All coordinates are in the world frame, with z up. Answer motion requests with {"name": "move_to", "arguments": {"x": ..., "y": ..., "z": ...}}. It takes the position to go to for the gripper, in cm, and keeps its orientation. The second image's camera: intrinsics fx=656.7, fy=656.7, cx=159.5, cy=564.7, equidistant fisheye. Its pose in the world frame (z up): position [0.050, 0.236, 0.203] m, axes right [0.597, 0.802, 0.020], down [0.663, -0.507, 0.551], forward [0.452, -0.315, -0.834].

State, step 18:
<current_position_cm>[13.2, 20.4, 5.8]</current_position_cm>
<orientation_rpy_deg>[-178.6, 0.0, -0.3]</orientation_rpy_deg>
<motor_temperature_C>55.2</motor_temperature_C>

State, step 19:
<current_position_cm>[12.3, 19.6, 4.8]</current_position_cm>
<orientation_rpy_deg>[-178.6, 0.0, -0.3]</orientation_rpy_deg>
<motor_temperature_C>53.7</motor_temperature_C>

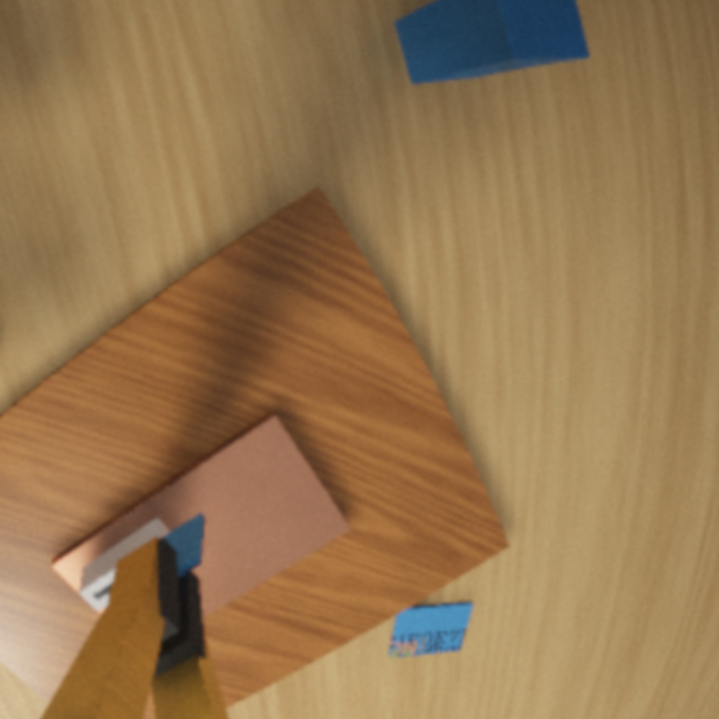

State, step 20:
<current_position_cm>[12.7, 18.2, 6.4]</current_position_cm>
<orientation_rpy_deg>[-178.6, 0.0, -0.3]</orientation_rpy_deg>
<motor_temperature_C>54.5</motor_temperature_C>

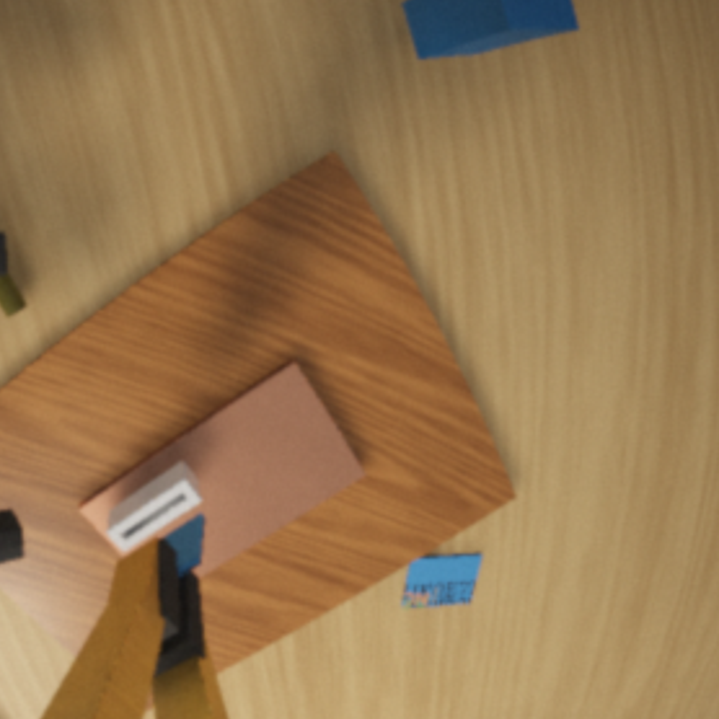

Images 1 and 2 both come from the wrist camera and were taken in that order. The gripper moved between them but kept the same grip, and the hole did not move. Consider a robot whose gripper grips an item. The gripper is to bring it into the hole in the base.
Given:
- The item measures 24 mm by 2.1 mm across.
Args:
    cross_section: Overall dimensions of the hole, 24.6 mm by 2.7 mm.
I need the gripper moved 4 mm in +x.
{"name": "move_to", "arguments": {"x": 13.1, "y": 18.2, "z": 6.4}}
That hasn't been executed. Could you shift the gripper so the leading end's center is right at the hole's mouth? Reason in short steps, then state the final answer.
Now at [12.7, 18.2, 6.4]
Move by [0.0, -0.5, -1.7]
x: 12.7 + 0.0 = 12.7
y: 18.2 - 0.5 = 17.7
z: 6.4 - 1.7 = 4.7
Final answer: {"name": "move_to", "arguments": {"x": 12.7, "y": 17.7, "z": 4.7}}
